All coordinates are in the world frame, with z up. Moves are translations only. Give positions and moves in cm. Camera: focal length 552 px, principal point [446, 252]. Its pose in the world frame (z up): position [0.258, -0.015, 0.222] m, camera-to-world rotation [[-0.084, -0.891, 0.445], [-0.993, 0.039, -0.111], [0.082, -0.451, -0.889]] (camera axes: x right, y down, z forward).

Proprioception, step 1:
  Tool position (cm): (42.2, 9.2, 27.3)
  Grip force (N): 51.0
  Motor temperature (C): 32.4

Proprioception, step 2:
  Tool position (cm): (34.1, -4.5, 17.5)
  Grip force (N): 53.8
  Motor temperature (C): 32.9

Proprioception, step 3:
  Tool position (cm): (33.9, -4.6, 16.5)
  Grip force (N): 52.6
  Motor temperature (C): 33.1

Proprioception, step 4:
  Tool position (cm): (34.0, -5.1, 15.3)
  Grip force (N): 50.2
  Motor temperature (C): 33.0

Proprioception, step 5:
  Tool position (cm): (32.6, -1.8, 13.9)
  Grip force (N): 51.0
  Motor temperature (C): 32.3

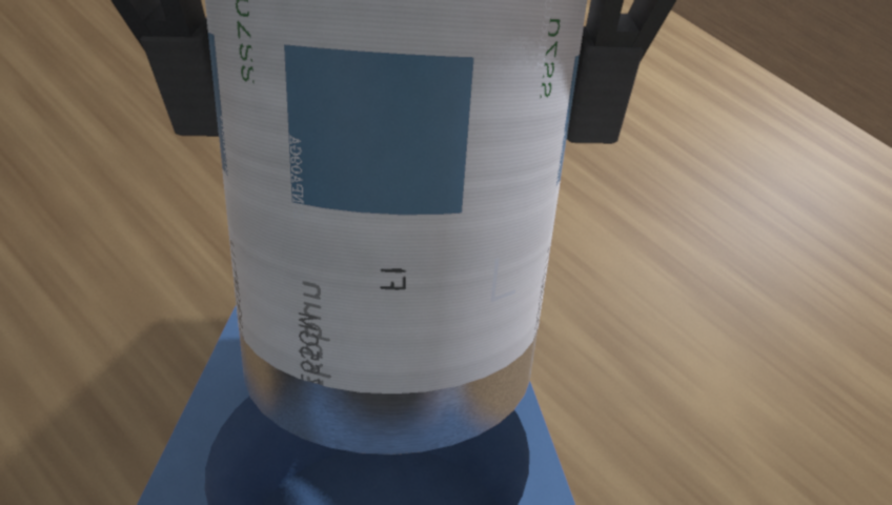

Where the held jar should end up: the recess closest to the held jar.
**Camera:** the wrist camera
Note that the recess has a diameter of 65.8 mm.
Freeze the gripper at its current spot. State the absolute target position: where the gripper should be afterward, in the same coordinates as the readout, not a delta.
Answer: (32.6, -1.8, 13.9)
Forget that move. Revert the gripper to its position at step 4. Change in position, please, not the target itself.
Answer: (1.4, -3.3, 1.4)
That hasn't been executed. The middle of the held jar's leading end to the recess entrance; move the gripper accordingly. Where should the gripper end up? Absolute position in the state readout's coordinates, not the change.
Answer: (30.9, -1.4, 13.8)
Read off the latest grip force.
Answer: 51.0 N
